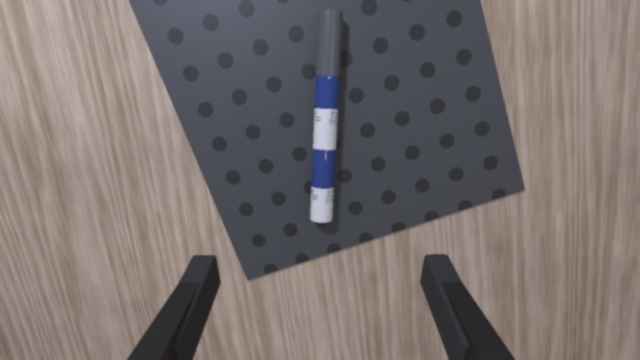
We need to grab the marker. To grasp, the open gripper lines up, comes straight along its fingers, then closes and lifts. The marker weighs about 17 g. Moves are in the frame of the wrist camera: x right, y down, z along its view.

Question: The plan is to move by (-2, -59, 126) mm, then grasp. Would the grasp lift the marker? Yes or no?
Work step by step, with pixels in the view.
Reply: Open fingertips: (269, 136) and (364, 136)
Their height above the table: 8 mm
Way in: clear.
The fingers overlap it by 10 mm from their tips.
Width at the pads: 16 mm
Once gripped, the pads press on it about 10° from head-on.
Weight: about 17 g
Center of mass: (325, 121)
The pads can hold that.
Answer: Yes

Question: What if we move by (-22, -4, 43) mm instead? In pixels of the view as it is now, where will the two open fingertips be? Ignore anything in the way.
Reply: (198, 236) and (344, 235)

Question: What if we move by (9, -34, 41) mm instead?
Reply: (265, 170) and (413, 169)
